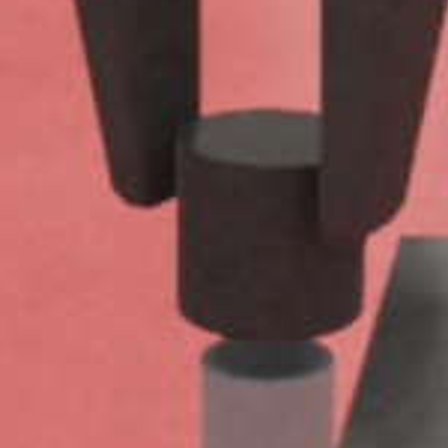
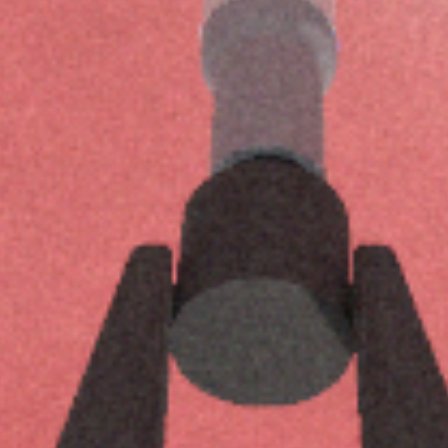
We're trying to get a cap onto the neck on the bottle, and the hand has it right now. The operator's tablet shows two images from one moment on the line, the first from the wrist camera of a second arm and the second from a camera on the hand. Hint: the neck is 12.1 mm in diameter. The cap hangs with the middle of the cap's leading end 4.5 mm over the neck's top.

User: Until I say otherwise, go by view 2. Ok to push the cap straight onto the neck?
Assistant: Yes. It's lined up and straight, so guide it straight on.
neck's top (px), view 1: (267, 355)
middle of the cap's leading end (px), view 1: (270, 307)
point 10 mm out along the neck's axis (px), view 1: (268, 249)
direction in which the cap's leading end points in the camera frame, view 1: [-0.05, 0.93, 0.36]
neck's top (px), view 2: (267, 191)
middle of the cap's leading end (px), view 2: (265, 224)
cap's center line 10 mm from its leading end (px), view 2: (263, 298)
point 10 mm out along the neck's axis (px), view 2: (266, 262)
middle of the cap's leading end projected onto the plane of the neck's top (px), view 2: (266, 193)
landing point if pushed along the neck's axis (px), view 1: (270, 355)
